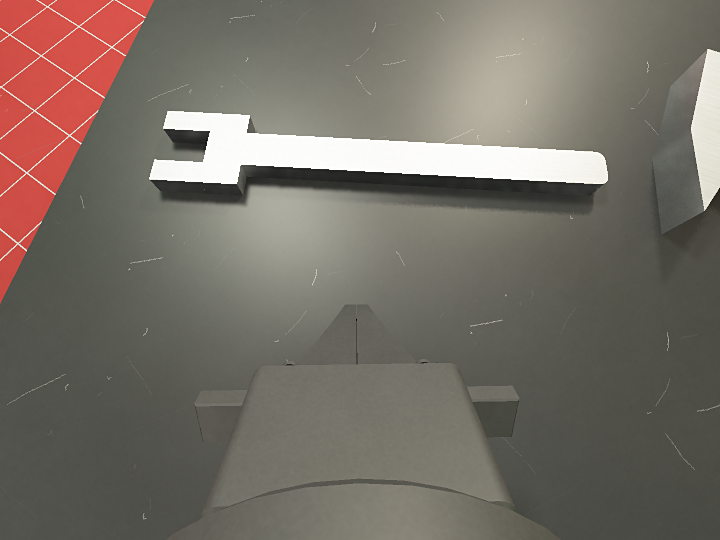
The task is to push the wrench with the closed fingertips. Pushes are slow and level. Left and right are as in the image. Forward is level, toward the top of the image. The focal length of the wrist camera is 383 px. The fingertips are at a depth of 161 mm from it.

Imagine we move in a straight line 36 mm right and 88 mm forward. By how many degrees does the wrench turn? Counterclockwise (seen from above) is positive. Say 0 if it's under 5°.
15

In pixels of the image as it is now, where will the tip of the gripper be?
(429, 136)

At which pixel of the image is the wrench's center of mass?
(360, 161)

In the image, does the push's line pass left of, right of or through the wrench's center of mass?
Right of it

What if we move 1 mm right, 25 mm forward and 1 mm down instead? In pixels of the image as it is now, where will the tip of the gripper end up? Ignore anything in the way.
(358, 254)
